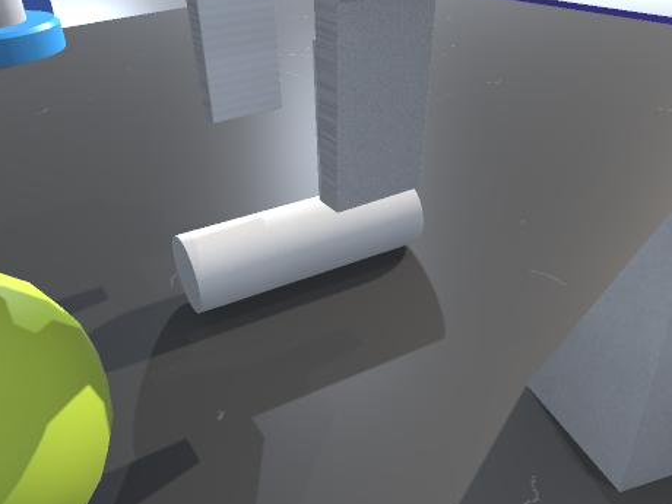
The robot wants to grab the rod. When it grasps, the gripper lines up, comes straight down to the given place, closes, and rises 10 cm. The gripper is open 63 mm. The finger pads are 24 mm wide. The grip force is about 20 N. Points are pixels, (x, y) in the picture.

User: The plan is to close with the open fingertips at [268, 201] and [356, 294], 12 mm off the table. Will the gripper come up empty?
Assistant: No
